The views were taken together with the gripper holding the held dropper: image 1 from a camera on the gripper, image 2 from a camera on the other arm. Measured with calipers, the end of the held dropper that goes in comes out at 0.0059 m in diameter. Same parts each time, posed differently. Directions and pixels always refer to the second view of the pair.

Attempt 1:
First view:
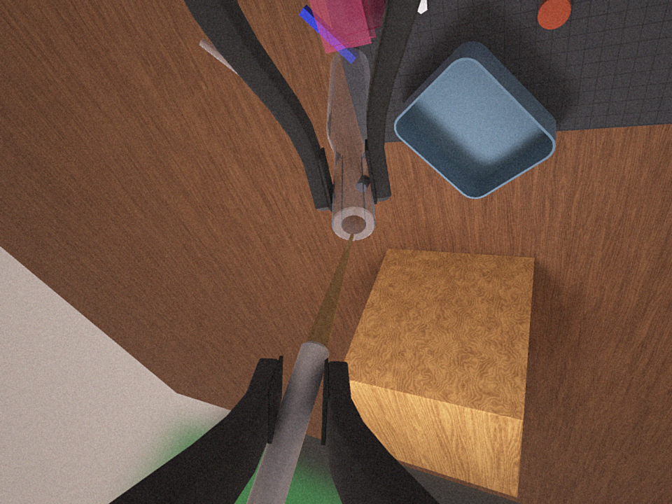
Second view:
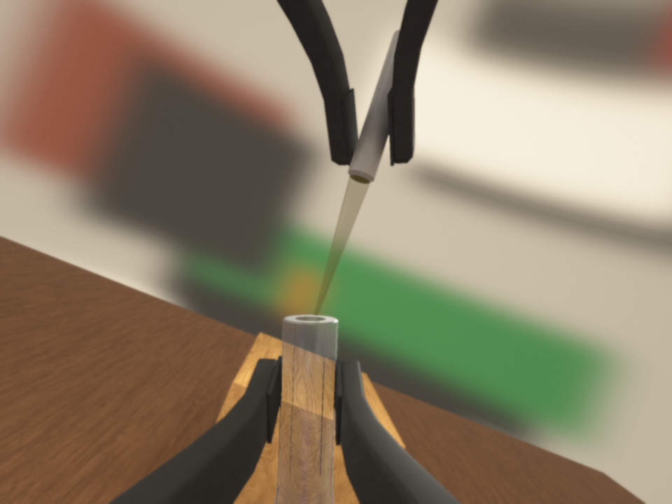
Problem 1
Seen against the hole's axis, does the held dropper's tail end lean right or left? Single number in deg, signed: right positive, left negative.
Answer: 16.3
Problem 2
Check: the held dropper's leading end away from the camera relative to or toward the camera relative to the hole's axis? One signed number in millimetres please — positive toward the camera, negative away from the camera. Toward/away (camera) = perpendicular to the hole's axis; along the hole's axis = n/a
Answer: -3.8
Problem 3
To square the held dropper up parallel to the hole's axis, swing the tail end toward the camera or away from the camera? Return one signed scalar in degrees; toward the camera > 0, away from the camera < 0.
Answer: 4.8

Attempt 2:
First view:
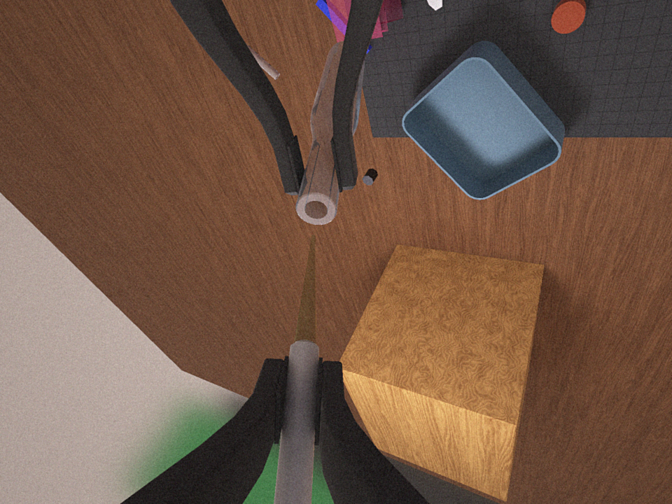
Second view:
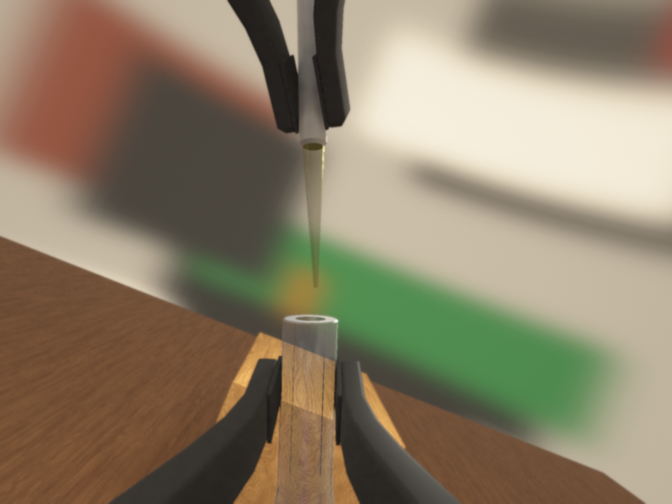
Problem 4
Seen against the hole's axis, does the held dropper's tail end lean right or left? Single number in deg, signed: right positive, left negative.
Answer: -3.1
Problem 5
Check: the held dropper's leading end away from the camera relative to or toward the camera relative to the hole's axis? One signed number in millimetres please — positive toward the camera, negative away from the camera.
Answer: -4.7
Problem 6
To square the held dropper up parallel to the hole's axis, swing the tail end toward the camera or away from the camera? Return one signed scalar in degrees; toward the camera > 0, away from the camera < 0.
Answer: 5.0

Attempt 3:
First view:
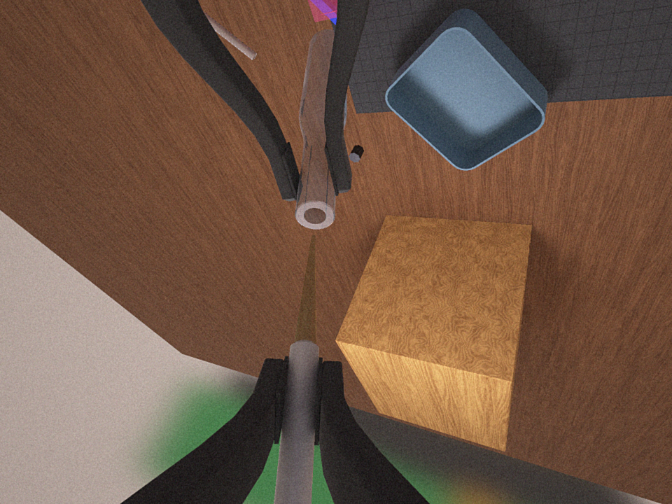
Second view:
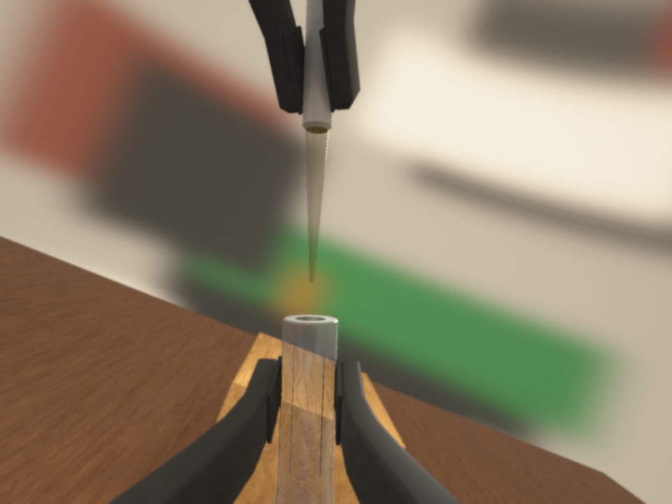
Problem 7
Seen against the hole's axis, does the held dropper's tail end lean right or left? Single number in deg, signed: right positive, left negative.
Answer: 0.0
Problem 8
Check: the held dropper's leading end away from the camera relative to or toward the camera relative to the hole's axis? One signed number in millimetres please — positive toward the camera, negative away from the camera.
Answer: 0.0
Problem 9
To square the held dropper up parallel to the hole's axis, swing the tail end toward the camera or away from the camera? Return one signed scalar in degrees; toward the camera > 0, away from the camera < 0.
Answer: 0.0

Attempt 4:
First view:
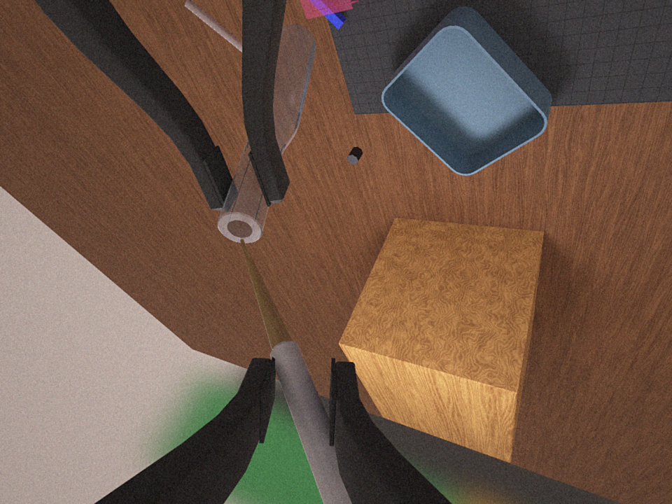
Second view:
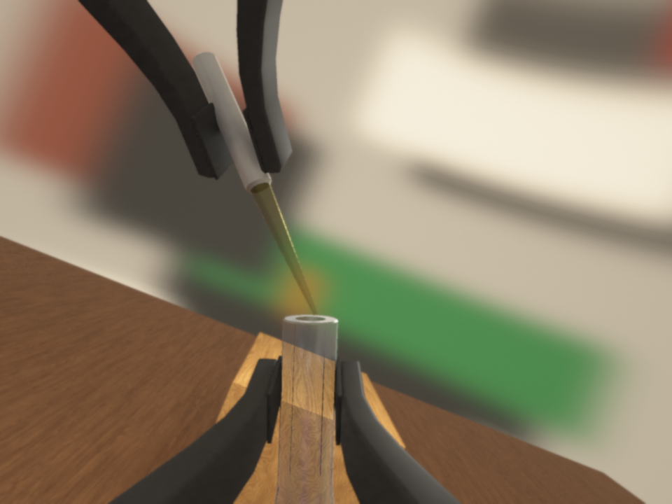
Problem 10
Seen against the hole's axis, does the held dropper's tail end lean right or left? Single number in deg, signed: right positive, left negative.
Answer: -25.8
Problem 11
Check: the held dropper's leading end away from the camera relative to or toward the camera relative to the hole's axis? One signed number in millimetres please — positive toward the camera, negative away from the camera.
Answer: -4.5
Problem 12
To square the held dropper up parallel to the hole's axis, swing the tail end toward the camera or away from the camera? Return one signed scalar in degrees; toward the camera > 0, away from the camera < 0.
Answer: 11.1

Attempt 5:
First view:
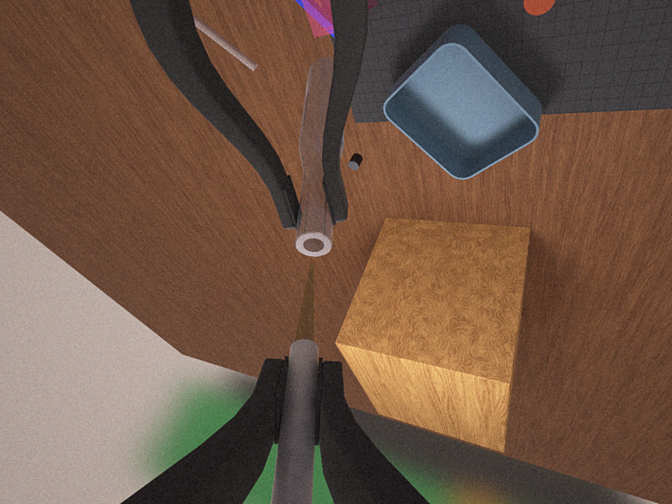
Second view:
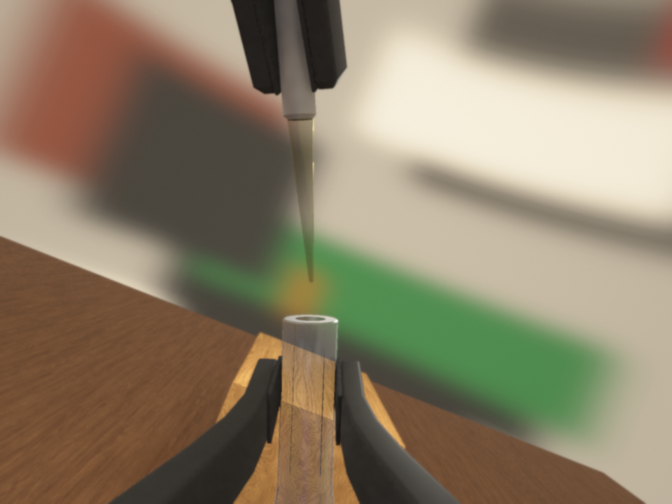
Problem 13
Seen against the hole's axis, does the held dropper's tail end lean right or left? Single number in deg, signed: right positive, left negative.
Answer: -5.6
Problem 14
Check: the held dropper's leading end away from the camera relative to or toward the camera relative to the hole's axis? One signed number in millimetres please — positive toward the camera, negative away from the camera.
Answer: 0.7
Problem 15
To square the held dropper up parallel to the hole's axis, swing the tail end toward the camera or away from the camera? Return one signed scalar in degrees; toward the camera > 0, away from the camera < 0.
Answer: -15.8

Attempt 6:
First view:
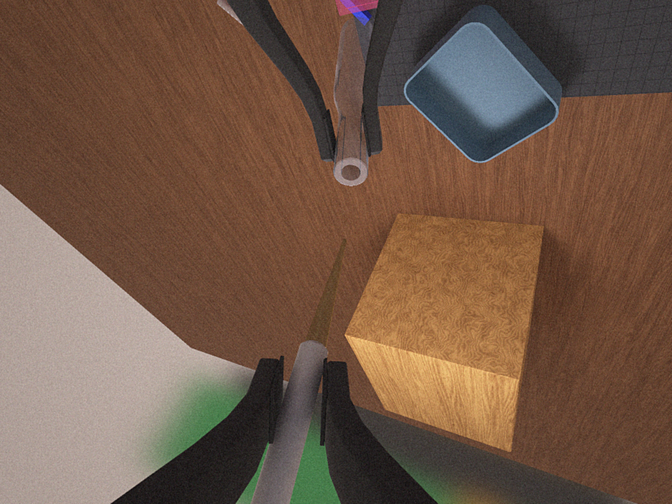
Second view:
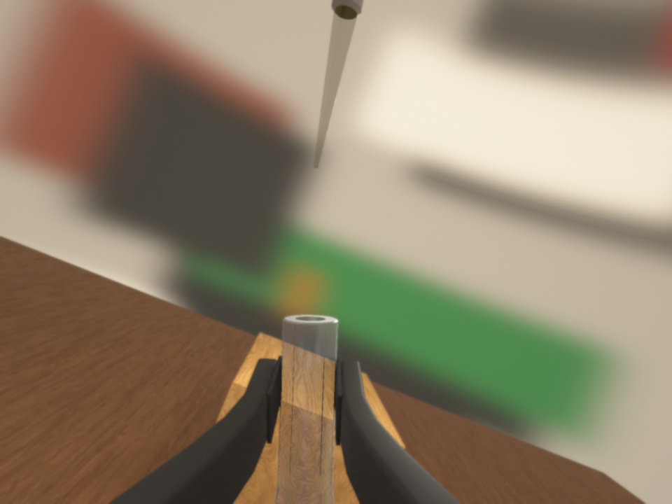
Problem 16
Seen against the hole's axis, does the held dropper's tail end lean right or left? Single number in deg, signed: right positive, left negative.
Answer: 9.0
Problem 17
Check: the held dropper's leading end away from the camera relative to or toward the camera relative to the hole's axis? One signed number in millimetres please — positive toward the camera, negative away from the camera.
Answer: 2.7
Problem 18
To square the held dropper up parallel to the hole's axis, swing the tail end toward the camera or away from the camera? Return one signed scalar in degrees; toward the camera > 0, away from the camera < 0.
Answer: -2.8
